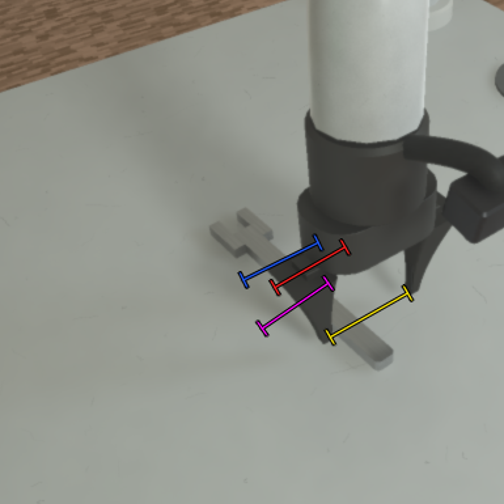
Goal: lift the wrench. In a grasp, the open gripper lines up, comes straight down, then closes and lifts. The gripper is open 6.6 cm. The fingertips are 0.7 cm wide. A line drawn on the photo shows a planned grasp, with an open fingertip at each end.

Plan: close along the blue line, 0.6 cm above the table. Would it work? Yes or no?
Yes
